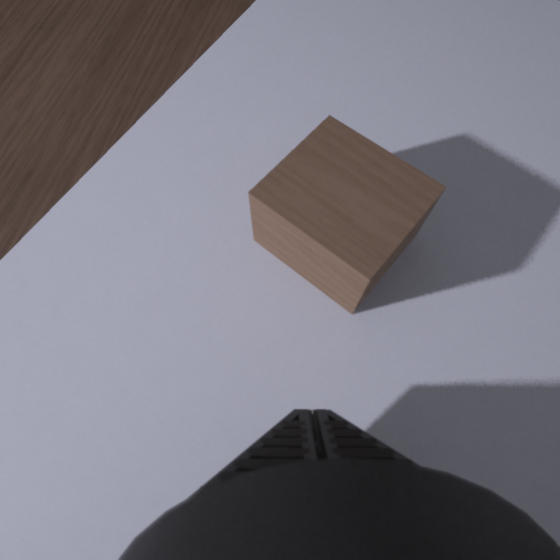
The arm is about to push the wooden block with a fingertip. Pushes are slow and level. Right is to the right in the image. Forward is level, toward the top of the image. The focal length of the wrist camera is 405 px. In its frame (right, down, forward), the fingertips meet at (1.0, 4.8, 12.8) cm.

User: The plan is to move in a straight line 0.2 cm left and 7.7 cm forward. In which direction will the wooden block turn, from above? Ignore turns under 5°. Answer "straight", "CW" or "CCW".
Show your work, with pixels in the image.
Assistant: The push goes from (311, 431) to (298, 221).
In the image, it goes mostly up.
The center of mass is at (340, 216).
The push's line passes left of the center of mass.
Pushing up, left of the center of mass, turns it clockwise.
Answer: CW

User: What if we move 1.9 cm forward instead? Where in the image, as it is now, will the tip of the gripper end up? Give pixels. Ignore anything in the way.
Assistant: (309, 370)

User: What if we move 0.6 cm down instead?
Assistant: (309, 432)

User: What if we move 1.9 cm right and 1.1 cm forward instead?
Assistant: (368, 396)
